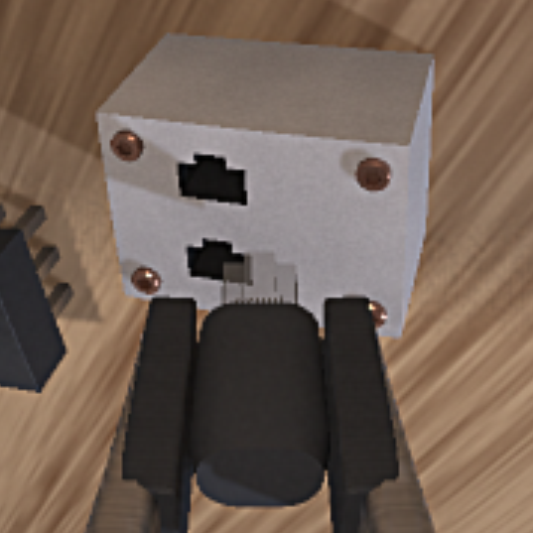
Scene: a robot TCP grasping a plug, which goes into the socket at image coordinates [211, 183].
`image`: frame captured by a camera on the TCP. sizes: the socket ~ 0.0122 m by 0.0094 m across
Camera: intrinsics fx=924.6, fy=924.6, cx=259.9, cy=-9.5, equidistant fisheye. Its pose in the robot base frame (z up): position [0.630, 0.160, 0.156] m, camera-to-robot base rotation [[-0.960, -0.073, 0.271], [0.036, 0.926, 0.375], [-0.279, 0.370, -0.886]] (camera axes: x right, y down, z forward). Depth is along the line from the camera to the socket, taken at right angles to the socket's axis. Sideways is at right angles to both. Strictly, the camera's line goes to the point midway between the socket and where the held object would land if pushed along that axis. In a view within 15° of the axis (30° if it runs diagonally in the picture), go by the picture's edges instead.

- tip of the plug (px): (259, 279)
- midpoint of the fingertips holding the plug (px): (259, 347)
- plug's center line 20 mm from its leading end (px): (259, 352)
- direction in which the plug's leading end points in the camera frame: [0.00, -0.26, 0.97]
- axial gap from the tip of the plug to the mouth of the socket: 11 mm
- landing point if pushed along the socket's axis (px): (277, 240)
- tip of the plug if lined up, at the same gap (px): (190, 219)
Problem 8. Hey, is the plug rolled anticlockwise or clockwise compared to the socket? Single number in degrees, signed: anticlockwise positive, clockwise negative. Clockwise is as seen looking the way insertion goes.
-2
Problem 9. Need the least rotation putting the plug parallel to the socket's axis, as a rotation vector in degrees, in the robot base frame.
[-7, 16, 0]
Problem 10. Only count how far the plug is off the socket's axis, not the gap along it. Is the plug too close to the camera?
No.
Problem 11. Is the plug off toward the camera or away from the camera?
away from the camera
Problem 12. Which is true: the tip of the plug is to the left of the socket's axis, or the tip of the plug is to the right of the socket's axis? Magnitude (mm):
14 mm right
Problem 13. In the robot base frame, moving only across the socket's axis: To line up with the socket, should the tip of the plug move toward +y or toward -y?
-y
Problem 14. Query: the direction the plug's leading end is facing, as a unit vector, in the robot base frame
[0.28, 0.12, -0.95]
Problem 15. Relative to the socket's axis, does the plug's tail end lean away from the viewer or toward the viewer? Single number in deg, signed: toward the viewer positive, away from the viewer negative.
+13
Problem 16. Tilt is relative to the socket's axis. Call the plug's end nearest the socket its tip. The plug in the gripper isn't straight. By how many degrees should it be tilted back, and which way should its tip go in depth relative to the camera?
13°, tip toward the camera
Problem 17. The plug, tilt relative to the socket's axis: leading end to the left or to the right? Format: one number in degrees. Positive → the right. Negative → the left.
-12
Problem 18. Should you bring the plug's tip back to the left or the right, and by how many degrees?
The right, 12°
